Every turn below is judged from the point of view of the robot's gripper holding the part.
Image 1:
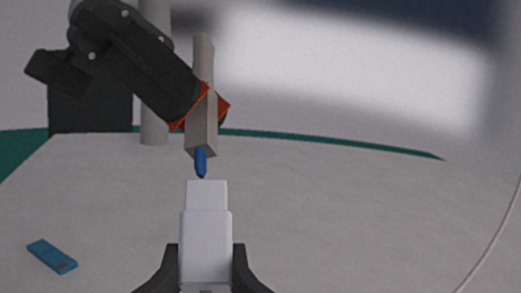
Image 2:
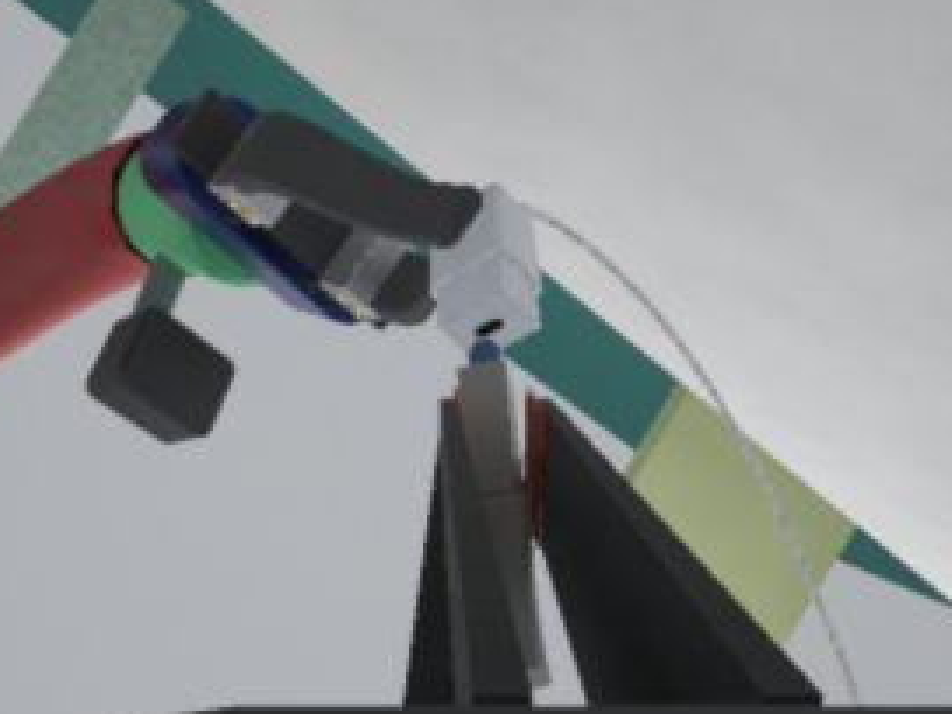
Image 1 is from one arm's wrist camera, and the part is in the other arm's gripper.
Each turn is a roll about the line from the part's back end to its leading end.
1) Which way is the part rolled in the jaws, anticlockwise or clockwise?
Anticlockwise
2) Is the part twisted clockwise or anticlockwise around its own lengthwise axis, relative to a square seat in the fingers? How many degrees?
Anticlockwise, 16 degrees
